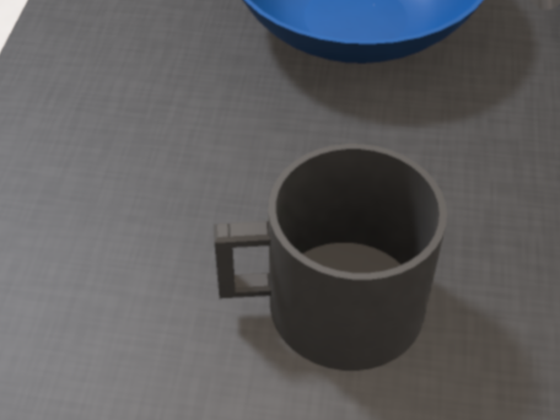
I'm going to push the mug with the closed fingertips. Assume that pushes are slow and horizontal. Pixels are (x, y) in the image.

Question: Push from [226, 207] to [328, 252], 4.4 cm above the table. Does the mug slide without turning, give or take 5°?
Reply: Yes
